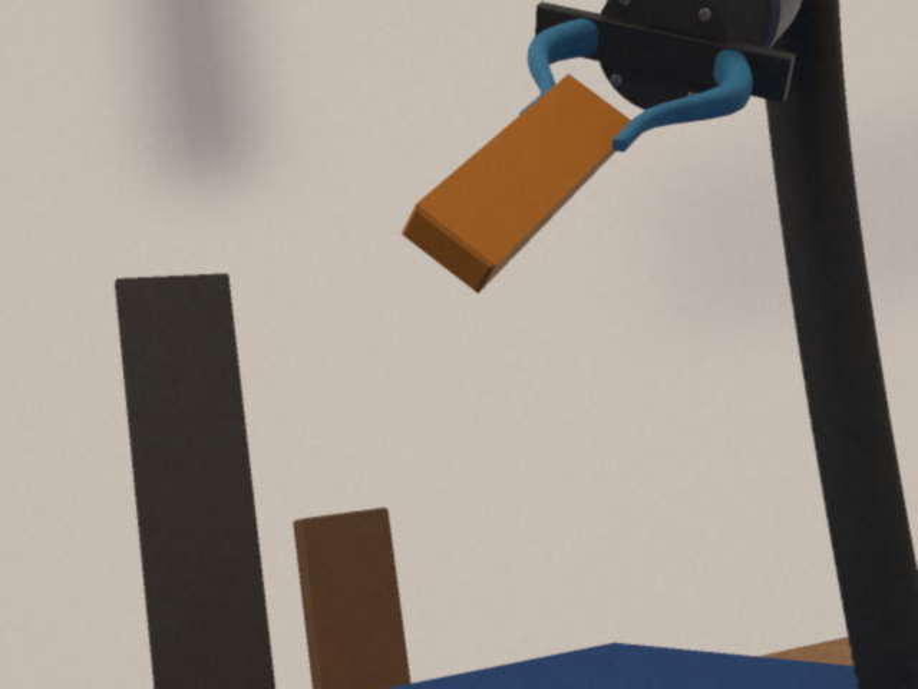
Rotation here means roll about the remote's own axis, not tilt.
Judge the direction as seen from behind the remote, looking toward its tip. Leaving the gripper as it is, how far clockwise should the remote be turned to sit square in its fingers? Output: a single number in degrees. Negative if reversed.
25
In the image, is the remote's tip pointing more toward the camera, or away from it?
toward
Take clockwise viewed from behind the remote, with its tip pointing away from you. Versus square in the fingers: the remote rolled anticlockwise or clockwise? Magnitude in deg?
25 degrees anticlockwise
